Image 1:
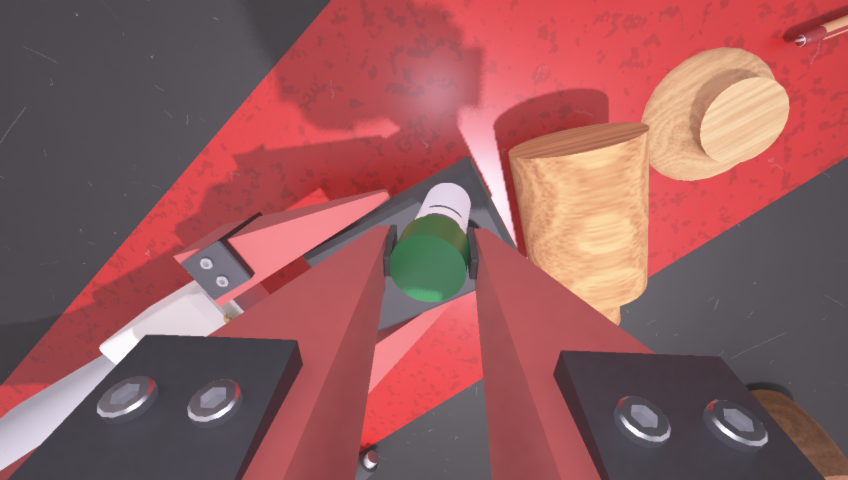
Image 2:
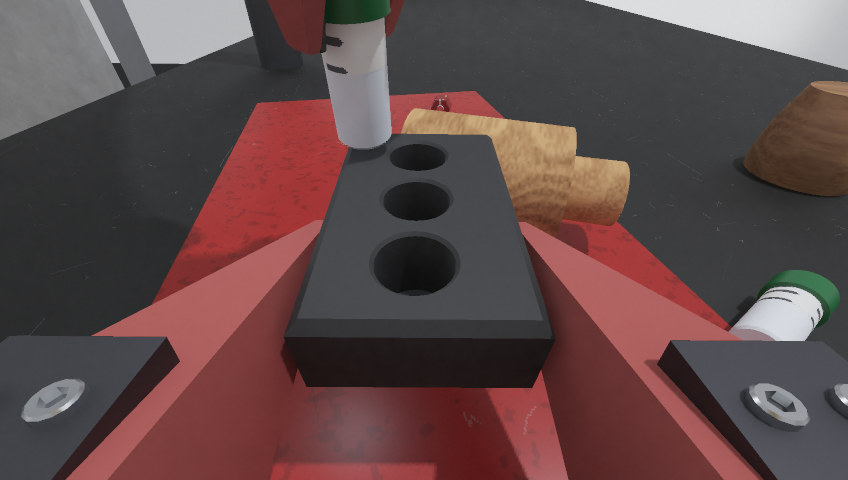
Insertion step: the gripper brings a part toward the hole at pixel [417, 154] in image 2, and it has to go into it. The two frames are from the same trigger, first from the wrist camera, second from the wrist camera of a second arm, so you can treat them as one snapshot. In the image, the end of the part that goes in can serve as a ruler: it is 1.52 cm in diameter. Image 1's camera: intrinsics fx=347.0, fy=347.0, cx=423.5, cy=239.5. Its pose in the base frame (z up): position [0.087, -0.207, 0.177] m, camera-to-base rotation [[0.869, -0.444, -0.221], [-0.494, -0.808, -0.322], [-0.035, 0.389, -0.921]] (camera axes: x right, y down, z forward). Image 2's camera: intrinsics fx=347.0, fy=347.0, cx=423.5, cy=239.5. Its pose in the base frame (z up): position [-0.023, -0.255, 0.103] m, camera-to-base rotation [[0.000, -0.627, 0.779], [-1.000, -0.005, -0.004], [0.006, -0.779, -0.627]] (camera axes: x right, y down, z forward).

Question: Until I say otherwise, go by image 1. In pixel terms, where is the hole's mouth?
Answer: (459, 239)
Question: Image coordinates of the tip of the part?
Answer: (448, 203)
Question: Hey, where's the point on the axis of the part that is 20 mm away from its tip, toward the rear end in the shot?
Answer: (439, 229)
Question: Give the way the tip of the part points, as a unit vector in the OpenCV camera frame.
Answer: [0.18, -0.46, 0.87]
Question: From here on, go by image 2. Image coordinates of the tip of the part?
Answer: (365, 136)
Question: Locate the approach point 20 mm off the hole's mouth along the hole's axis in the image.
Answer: (417, 82)
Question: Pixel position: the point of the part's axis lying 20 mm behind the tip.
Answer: (355, 63)
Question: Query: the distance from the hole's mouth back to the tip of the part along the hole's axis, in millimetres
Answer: 3.9
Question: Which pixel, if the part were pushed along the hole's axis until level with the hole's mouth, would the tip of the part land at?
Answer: (366, 148)
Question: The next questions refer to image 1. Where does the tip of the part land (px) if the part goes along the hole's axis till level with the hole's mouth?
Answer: (448, 199)
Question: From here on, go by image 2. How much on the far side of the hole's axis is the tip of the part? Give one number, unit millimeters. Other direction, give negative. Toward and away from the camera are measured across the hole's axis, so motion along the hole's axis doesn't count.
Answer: 4.8
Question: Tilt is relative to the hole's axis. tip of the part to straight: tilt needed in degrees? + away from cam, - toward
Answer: -6°
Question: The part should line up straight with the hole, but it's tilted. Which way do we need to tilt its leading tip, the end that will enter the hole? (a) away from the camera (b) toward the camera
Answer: b
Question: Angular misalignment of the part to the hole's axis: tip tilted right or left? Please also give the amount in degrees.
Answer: 1° right
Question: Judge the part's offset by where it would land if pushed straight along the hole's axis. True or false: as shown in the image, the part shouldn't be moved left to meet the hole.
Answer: True
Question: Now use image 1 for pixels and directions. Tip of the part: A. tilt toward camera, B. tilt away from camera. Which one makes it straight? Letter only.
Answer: B
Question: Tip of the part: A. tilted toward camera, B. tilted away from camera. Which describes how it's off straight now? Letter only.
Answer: A
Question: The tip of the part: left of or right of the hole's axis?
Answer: Left
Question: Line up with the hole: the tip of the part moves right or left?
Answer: Right
